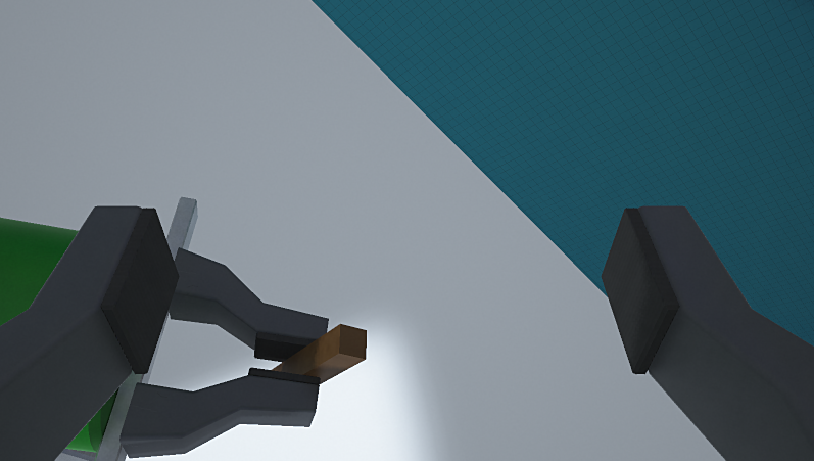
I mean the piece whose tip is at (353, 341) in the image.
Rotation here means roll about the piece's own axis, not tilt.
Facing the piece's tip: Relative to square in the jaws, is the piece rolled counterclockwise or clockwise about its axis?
counterclockwise
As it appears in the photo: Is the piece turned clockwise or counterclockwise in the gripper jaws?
counterclockwise
